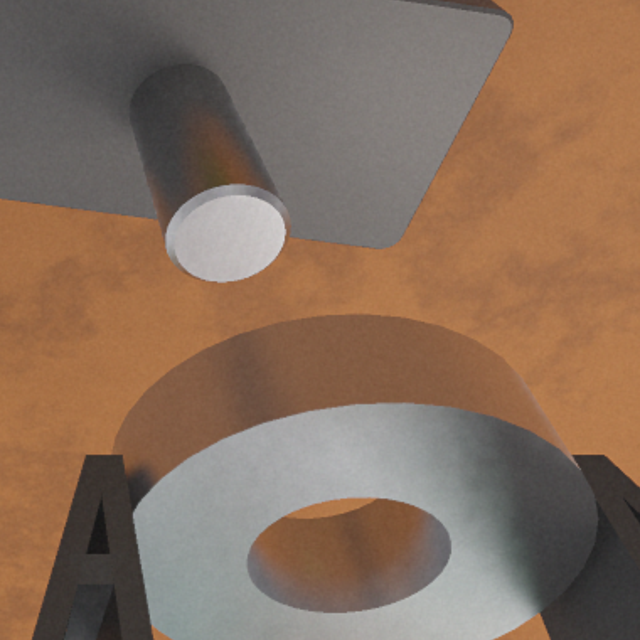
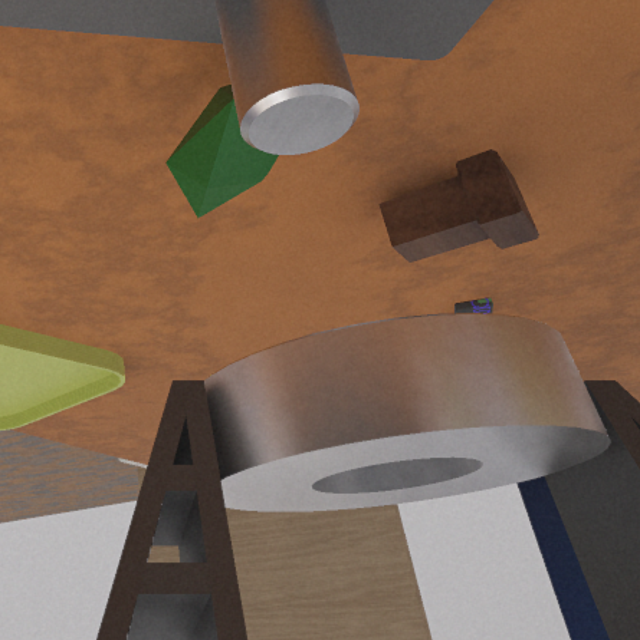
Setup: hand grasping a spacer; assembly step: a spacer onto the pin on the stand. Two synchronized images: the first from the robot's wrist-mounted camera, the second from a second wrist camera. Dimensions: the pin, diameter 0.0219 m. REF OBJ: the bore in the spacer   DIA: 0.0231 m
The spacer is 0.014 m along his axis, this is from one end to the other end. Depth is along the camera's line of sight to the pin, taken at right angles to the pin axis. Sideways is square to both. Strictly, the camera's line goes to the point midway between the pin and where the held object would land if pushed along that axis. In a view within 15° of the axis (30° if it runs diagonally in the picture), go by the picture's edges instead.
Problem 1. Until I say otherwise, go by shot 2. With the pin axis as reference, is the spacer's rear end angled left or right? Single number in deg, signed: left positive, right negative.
-2

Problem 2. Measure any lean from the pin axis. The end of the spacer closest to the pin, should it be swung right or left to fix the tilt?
It should be swung right.
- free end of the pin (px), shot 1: x=229, y=240
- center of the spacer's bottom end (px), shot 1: x=315, y=464
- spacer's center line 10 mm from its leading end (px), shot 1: x=338, y=531
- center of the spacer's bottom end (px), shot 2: x=366, y=381
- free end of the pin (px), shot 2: x=300, y=126
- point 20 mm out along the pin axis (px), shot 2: x=324, y=219
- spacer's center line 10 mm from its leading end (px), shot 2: x=387, y=450
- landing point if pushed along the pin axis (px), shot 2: x=300, y=125
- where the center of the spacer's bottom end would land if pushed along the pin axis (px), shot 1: x=229, y=241
